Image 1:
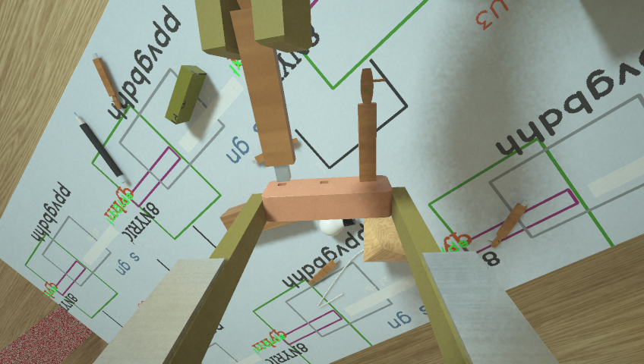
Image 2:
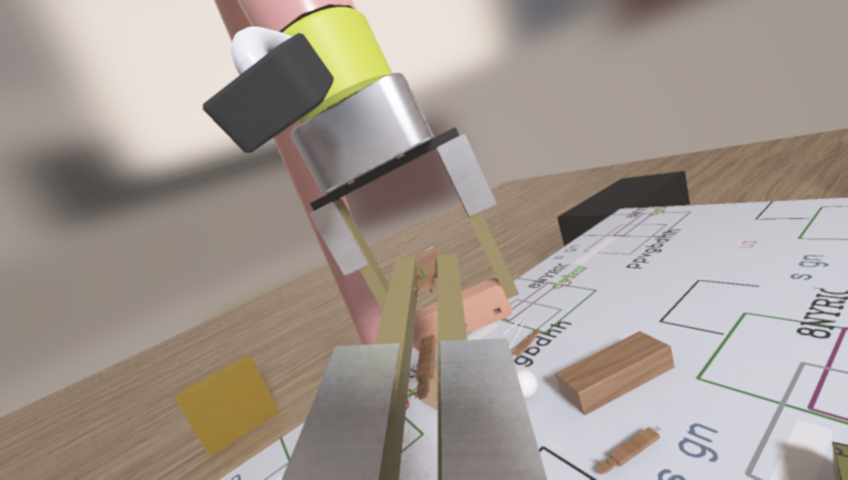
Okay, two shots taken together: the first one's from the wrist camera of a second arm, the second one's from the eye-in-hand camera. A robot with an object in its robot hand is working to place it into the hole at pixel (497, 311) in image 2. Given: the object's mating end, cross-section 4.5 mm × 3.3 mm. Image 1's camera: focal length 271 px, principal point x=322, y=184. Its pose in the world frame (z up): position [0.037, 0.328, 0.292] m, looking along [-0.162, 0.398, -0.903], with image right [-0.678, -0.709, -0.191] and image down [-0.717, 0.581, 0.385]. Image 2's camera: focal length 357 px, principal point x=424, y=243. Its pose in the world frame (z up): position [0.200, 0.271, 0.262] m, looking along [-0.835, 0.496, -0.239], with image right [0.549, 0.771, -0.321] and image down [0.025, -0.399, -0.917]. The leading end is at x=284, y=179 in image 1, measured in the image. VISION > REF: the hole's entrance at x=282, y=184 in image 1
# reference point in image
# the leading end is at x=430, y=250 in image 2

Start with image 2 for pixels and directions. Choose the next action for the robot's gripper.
Swing the object's rear end 3 degrees away from the camera, pivoting on its leading end. Move the object 37 mm right and 55 mm away from the camera. Then slide it straight in.
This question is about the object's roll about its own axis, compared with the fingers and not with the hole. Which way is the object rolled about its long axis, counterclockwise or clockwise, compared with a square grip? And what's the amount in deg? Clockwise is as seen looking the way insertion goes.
Can't tell exactly from this view: probably between 2 degrees counterclockwise and 41 degrees counterclockwise. A closer look or another angle would help.
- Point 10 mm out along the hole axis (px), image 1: x=279, y=169
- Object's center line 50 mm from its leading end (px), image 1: x=250, y=11
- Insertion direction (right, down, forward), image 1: [0.08, 0.91, 0.40]
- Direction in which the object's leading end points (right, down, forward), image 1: [0.12, 0.89, 0.43]
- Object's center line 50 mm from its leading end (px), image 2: x=427, y=275
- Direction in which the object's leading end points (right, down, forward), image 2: [0.05, -0.20, 0.98]
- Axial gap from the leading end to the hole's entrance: 29 mm
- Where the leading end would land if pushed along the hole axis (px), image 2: x=433, y=238
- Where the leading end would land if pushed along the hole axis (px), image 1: x=294, y=247
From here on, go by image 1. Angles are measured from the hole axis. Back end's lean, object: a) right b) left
b
